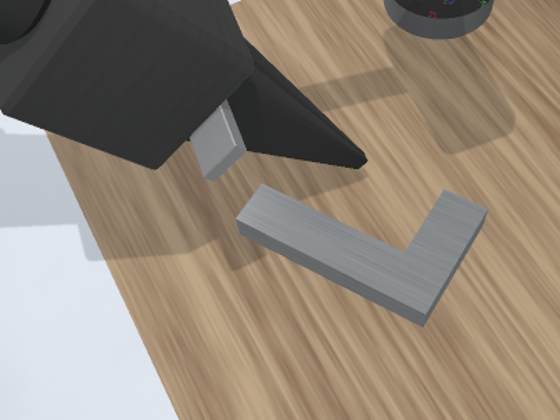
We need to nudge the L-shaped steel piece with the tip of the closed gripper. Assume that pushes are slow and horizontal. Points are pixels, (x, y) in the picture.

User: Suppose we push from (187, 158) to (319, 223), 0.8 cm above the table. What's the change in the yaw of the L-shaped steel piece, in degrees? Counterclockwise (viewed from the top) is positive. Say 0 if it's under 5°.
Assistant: 0

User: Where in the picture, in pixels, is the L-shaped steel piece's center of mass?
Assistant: (370, 249)

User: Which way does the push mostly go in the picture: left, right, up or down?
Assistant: right
